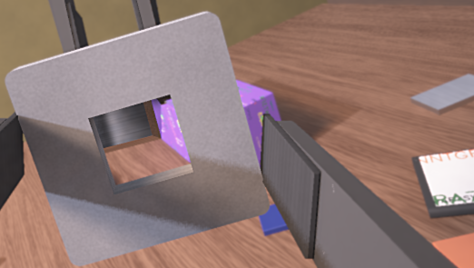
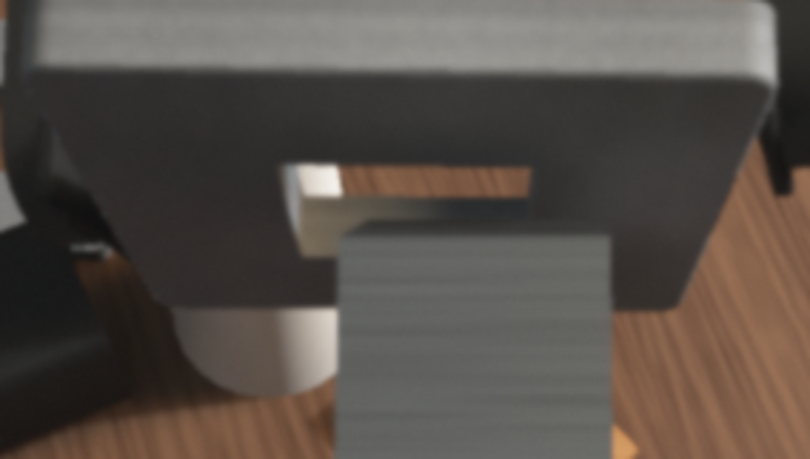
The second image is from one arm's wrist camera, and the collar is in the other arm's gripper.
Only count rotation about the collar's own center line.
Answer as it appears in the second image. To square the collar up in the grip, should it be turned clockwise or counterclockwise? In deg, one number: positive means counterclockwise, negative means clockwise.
+17
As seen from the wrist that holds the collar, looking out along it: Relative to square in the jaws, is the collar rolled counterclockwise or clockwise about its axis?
Counterclockwise
